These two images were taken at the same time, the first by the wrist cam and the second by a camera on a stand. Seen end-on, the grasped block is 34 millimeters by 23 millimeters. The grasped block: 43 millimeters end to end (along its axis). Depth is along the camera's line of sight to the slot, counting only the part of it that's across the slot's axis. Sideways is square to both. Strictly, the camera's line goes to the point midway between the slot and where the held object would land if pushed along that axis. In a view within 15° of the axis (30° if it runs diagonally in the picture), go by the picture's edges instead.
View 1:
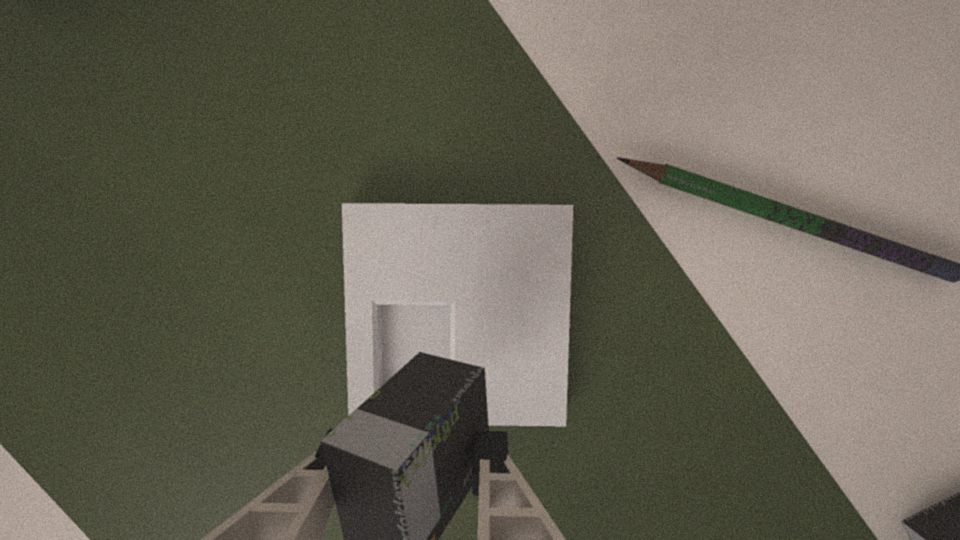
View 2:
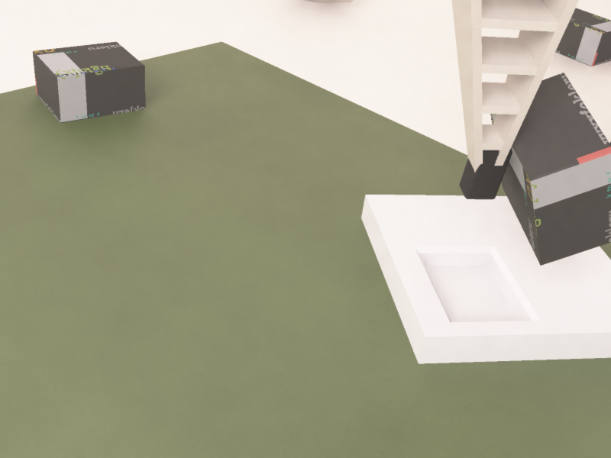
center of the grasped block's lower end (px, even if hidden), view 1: [456, 404]
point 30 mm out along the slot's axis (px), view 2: [494, 208]

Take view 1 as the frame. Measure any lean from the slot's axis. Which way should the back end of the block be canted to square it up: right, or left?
It should be canted right.
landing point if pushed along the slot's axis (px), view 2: [529, 290]
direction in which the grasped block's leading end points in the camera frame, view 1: [0.46, -0.36, 0.81]
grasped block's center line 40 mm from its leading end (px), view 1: [376, 500]
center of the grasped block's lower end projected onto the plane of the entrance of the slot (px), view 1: [461, 370]
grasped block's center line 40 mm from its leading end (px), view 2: [548, 131]
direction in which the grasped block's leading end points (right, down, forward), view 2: [0.30, 0.57, 0.76]
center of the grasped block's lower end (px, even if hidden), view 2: [555, 214]
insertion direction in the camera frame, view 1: [0.02, -0.13, 0.99]
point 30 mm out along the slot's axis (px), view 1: [399, 384]

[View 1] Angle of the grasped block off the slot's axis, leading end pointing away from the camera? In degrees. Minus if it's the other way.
-23.8
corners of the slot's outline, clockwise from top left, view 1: [376, 305], [450, 306], [450, 404], [378, 403]
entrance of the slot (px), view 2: [473, 281]

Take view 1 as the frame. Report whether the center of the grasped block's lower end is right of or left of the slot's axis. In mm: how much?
right, 19.2 mm

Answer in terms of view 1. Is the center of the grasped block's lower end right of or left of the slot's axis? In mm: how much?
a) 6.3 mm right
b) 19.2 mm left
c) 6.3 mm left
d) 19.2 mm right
d
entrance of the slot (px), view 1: [413, 355]
